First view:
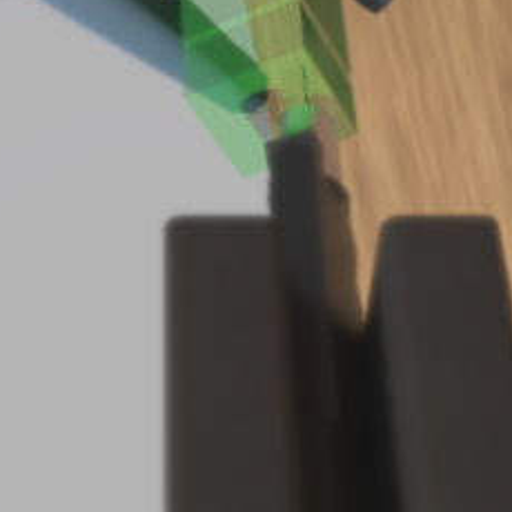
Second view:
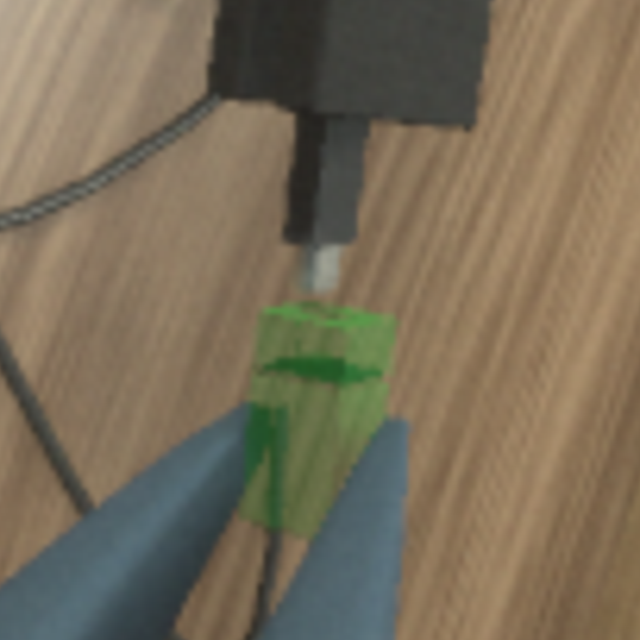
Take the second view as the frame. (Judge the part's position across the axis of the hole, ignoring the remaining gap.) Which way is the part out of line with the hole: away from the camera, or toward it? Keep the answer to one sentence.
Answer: It is out of line away from the camera.

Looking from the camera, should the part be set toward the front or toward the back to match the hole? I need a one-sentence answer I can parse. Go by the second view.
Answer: It should be set toward the front.

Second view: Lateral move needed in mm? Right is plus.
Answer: 2.0 mm

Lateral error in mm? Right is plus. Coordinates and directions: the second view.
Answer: -2.0 mm
